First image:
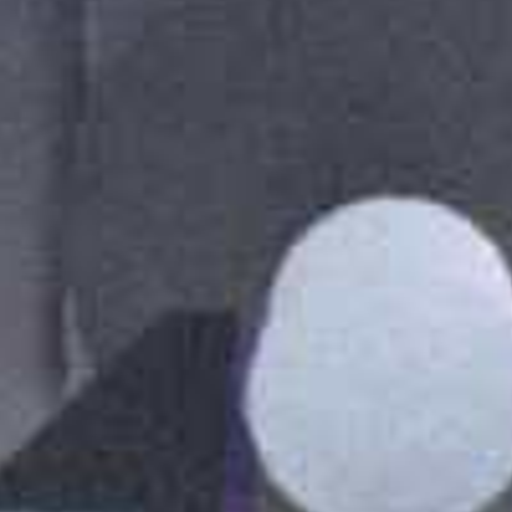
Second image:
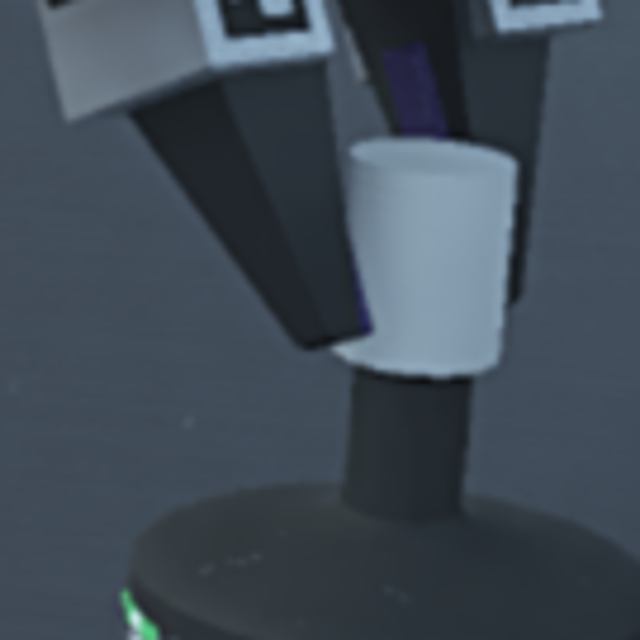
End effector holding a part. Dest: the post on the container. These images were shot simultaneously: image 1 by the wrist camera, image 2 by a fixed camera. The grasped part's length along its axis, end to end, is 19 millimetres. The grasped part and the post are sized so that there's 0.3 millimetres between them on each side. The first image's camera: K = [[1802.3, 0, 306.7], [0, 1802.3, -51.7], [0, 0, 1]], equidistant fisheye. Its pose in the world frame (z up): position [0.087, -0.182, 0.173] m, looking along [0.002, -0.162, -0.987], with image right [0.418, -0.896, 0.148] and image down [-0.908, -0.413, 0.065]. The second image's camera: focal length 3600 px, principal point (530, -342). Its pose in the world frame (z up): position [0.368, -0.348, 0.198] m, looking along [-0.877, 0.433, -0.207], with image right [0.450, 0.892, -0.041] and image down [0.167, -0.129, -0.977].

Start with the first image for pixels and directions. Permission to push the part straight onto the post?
Yes. It's lined up and straight, so push it straight on.
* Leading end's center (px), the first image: (393, 316)
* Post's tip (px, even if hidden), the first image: (393, 311)
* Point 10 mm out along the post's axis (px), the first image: (393, 352)
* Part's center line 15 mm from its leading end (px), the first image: (393, 381)
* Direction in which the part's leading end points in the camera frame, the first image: [0.05, -0.05, 1.00]
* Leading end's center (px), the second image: (415, 353)
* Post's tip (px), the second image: (414, 364)
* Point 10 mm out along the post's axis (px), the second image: (424, 263)
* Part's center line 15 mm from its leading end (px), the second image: (429, 201)
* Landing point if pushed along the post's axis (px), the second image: (414, 364)
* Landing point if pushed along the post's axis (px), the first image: (393, 312)
